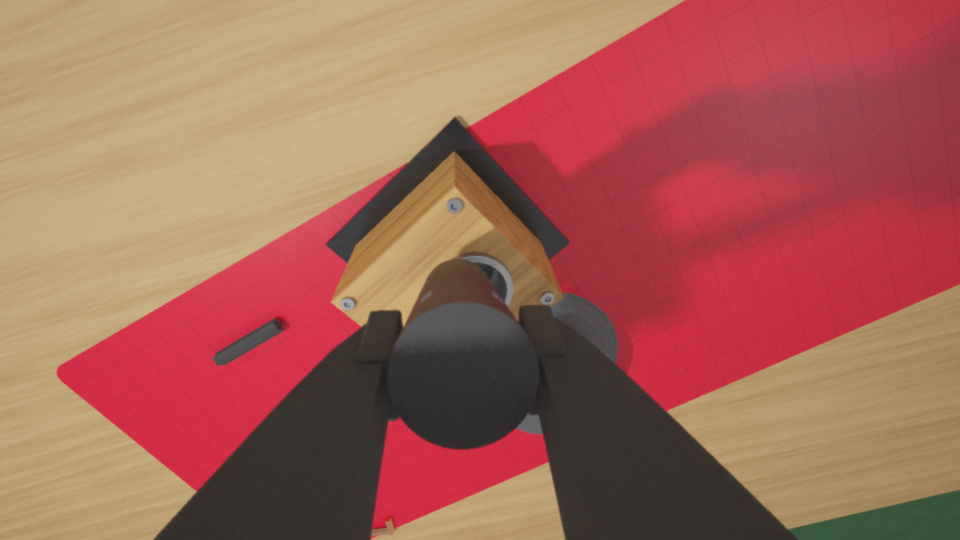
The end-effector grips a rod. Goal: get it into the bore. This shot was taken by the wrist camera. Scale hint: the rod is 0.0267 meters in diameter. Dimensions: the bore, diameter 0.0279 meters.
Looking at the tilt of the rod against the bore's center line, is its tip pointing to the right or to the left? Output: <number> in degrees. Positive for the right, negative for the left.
-1

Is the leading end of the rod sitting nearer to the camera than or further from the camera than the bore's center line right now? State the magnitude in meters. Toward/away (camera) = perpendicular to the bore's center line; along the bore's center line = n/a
nearer, 0.0091 m

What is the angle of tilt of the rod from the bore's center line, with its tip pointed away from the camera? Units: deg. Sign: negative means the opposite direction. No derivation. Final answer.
21

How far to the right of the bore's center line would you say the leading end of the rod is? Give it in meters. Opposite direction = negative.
-0.0073

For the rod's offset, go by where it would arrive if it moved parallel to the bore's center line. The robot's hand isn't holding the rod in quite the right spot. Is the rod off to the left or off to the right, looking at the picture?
It's off to the left.
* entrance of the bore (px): [475, 291]
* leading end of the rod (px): [457, 292]
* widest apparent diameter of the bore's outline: 64 px
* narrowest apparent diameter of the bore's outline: 56 px
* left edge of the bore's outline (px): [443, 293]
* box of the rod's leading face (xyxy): [423, 259, 491, 325]
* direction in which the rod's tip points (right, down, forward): [-0.06, -0.09, 0.99]
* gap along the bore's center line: 0.0166 m
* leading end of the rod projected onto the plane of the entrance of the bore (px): [457, 273]
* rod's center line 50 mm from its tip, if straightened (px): [459, 372]
